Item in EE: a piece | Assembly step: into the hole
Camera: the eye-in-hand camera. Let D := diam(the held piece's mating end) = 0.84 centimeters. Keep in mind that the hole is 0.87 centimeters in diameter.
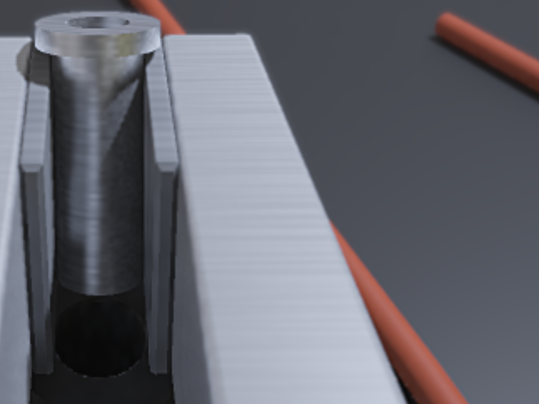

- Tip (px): (99, 273)
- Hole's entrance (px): (99, 336)
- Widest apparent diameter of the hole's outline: 91 px
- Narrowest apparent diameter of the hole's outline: 75 px
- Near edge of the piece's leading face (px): (100, 295)
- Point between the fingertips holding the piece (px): (98, 134)
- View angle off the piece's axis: 64°
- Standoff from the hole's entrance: 6.0 mm
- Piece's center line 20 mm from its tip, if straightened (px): (97, 98)
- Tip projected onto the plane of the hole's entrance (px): (100, 318)
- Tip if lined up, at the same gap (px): (98, 290)
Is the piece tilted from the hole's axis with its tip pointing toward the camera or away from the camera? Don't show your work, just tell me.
Toward
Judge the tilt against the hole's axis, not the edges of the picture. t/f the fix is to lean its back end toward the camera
true
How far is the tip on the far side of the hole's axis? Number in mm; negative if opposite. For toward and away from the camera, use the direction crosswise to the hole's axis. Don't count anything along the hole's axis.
2.1
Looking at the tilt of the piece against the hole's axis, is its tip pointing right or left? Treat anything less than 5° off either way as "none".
none
